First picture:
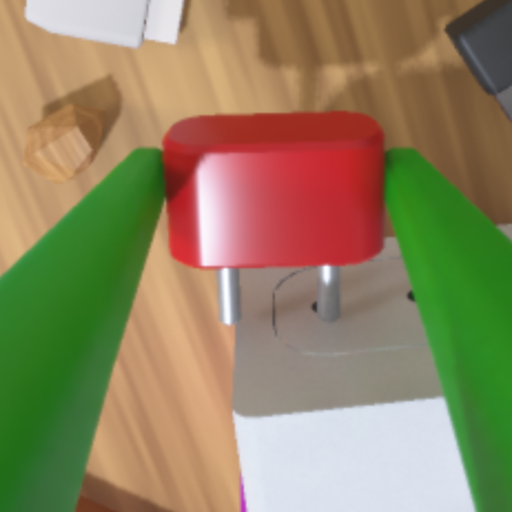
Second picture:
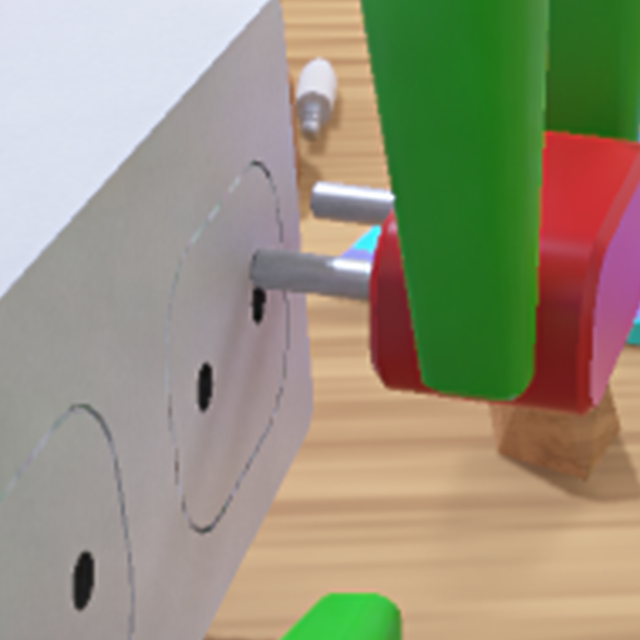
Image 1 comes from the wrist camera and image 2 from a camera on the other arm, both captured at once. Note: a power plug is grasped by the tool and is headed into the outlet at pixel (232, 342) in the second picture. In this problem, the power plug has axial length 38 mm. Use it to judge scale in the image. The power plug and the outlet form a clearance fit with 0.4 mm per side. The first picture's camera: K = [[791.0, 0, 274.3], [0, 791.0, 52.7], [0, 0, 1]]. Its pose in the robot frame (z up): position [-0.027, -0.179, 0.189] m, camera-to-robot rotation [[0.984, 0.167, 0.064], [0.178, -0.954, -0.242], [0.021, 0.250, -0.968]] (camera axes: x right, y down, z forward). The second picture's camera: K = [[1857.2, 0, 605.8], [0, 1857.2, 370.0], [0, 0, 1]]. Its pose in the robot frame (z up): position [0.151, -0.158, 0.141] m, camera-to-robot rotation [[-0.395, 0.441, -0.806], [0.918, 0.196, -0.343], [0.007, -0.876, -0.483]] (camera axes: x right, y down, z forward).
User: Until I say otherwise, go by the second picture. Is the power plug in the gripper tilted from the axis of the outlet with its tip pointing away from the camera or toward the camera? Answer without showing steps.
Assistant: Away
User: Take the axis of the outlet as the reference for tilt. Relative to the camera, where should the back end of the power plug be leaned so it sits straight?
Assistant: Away from the camera
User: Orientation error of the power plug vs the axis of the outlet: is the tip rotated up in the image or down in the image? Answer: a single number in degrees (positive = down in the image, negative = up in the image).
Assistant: -3.9
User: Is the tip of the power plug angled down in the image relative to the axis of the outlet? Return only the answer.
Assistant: No
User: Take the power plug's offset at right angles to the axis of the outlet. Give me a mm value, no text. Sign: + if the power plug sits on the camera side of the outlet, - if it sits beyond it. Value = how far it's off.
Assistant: -14
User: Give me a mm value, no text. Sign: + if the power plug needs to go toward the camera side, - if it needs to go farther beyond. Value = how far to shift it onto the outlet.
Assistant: 14
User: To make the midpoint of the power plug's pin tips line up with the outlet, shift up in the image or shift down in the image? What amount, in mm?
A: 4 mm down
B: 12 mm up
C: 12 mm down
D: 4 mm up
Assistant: C
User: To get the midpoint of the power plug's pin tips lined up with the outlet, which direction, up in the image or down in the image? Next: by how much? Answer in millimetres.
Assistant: Down, 12 mm
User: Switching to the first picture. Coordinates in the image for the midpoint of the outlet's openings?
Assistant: [371, 300]
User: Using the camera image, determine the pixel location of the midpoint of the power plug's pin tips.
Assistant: [279, 318]
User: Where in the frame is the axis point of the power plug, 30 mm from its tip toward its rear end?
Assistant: [274, 171]
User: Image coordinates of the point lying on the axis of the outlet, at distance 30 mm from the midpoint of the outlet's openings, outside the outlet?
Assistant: [359, 159]
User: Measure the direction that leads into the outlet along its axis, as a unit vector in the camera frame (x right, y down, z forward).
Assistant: [0.11, 0.96, 0.25]
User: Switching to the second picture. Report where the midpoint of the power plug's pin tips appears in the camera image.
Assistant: [286, 232]
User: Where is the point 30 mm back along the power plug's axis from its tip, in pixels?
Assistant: [550, 265]
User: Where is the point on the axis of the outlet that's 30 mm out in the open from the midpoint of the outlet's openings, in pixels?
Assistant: [519, 360]
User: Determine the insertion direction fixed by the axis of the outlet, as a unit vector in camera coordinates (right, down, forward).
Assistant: [-0.99, -0.06, 0.10]
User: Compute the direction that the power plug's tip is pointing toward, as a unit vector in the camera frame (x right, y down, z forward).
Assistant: [-0.98, -0.13, 0.15]
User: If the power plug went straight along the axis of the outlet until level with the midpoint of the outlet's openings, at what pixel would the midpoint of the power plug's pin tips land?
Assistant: [277, 231]
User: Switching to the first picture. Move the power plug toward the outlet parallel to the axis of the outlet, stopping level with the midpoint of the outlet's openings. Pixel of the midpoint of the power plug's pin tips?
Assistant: [280, 323]
